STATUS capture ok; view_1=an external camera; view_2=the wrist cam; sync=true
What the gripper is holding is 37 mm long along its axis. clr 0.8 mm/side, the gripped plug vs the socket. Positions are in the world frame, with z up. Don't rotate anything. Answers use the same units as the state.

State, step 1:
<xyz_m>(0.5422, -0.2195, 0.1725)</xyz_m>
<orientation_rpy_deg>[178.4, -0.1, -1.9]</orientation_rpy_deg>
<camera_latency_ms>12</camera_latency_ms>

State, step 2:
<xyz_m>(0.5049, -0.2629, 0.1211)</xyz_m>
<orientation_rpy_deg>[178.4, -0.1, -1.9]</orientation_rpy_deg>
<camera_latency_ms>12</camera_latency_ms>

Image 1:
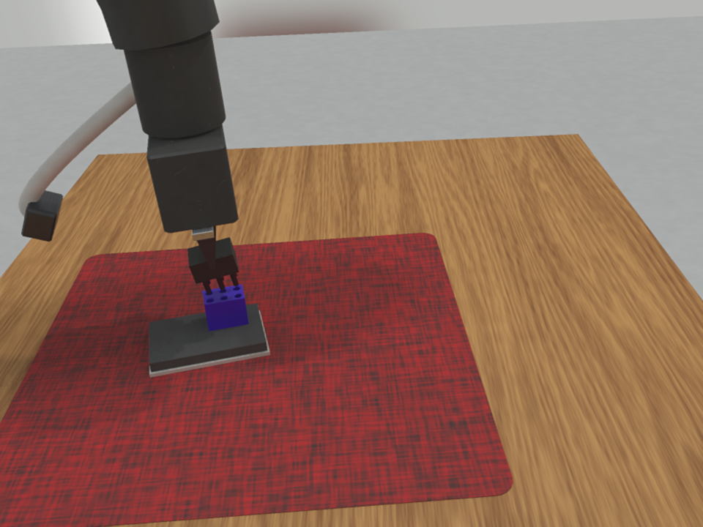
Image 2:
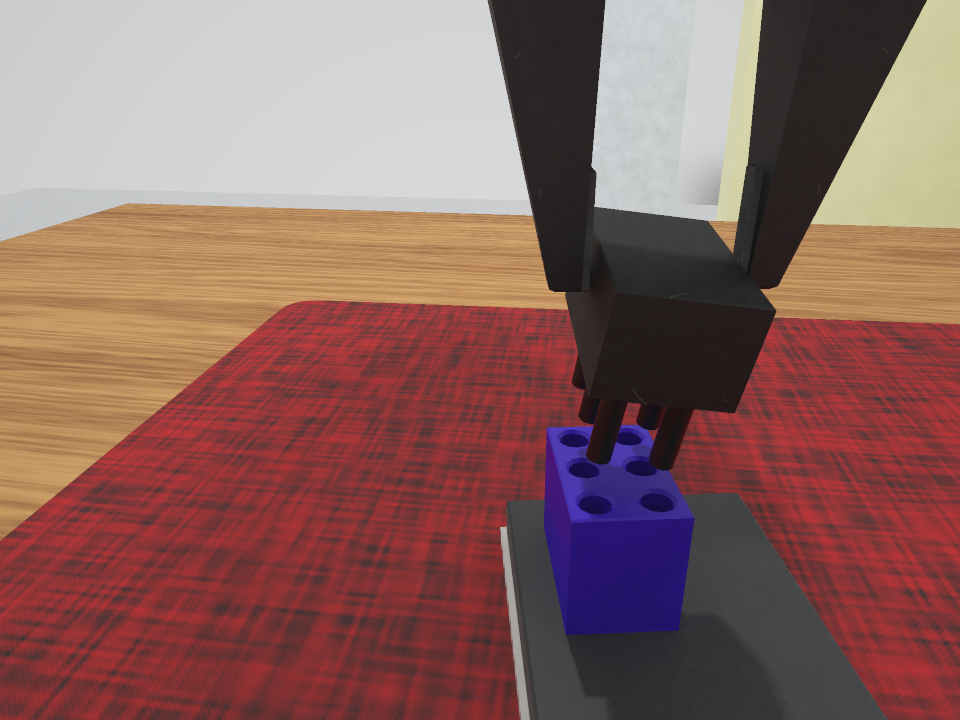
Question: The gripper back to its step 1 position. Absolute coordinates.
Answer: (0.5422, -0.2195, 0.1725)
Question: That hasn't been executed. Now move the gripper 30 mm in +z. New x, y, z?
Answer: (0.5049, -0.2629, 0.1511)
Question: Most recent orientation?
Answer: [178.4, -0.1, -1.9]
